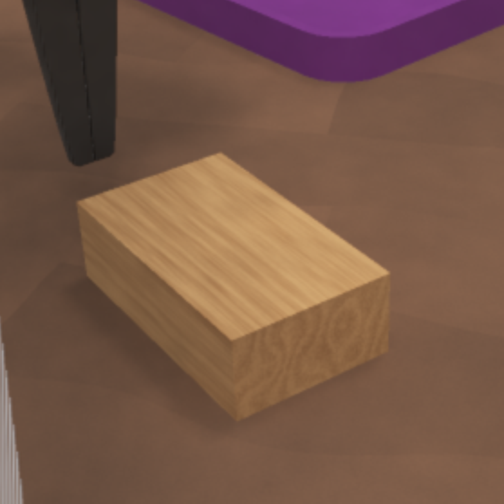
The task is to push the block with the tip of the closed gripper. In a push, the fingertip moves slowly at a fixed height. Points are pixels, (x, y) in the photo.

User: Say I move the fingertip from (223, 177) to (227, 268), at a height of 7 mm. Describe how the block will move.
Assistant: It slides along with almost no turn.

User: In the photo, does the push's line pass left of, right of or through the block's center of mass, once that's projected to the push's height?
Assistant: Through it

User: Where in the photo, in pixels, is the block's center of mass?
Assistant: (227, 274)

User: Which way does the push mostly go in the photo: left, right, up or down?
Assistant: down
